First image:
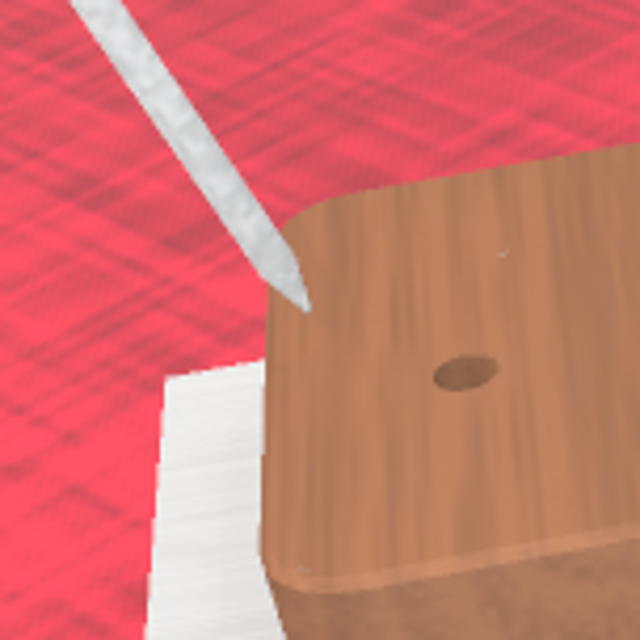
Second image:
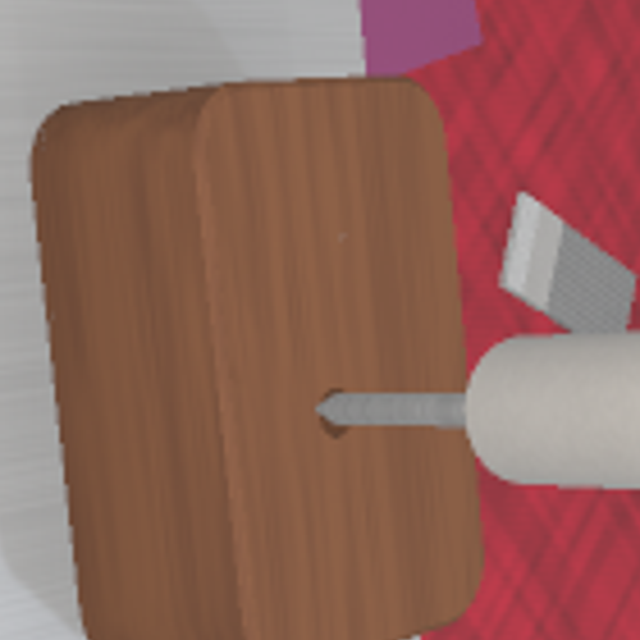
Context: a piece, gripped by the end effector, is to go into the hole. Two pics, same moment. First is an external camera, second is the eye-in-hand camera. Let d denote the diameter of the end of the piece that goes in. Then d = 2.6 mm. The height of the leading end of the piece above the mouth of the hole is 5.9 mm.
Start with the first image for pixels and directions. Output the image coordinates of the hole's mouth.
(465, 372)
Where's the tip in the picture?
(309, 311)
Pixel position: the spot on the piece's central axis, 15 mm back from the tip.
(184, 130)
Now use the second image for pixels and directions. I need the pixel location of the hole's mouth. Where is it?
(336, 412)
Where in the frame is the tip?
(316, 409)
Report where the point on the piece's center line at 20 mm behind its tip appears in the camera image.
(449, 409)
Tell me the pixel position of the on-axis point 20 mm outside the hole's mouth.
(516, 411)
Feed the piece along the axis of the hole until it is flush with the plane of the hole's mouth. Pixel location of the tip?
(265, 409)
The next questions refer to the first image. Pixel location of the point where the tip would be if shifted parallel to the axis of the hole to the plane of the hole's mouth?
(330, 384)
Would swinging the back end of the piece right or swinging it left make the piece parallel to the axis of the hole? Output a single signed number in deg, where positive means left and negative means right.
-17
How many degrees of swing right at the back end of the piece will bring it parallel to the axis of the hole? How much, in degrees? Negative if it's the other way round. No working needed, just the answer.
17
